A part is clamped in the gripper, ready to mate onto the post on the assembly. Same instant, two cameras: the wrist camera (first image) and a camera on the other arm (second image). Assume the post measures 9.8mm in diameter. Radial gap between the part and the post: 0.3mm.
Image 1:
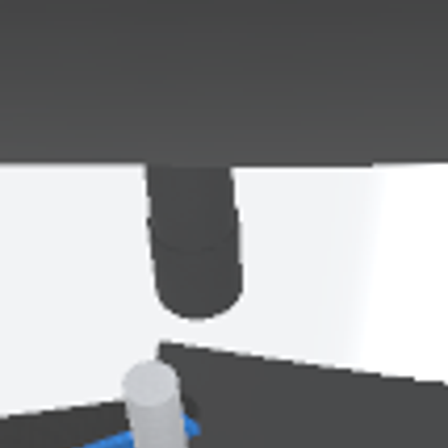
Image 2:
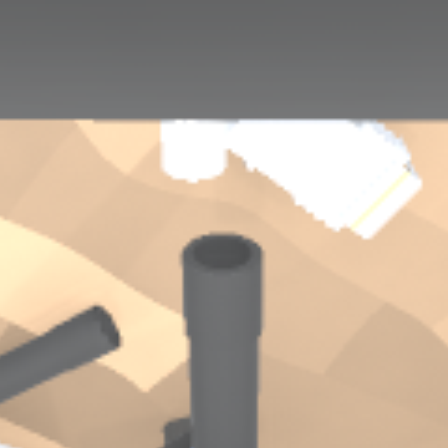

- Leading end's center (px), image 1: [199, 286]
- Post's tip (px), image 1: [149, 383]
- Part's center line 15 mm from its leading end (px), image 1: [193, 224]
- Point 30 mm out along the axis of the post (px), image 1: [131, 273]
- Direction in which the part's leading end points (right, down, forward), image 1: [-0.01, 0.77, 0.64]
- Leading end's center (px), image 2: [222, 252]
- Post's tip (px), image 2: [193, 165]
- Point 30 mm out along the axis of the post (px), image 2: [197, 323]
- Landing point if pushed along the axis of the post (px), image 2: [221, 138]
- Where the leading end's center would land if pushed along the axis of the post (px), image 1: [207, 365]

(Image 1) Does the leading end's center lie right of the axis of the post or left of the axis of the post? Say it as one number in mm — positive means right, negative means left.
10.4

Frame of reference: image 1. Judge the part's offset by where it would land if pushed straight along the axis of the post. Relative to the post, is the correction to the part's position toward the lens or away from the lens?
Toward the lens

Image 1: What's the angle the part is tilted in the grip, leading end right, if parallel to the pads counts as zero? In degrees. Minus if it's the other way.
0
